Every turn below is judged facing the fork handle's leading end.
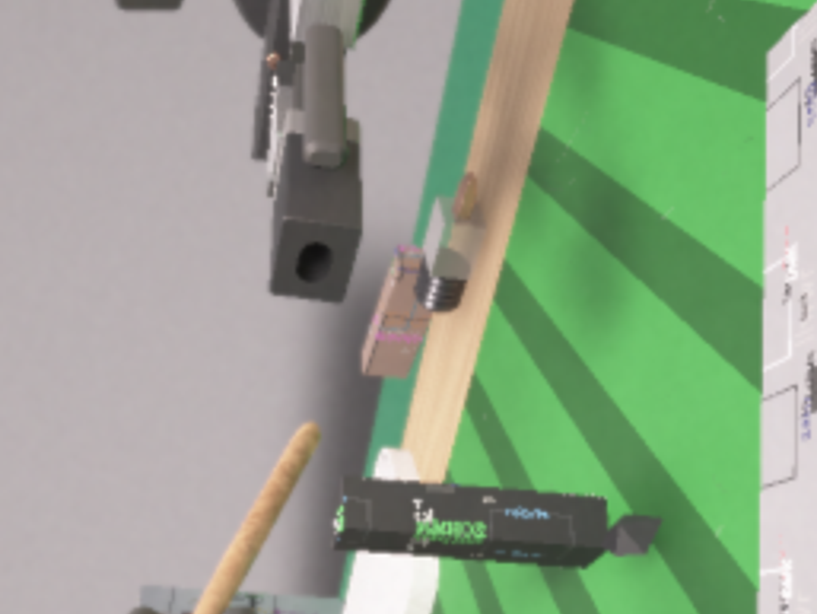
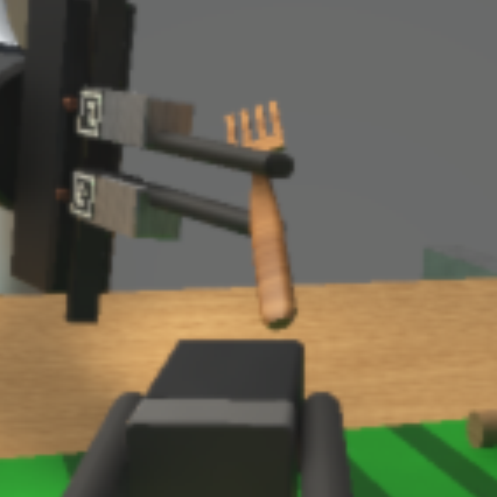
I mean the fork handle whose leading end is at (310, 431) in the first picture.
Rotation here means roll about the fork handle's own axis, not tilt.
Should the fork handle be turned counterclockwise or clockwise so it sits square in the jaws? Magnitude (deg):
27° clockwise
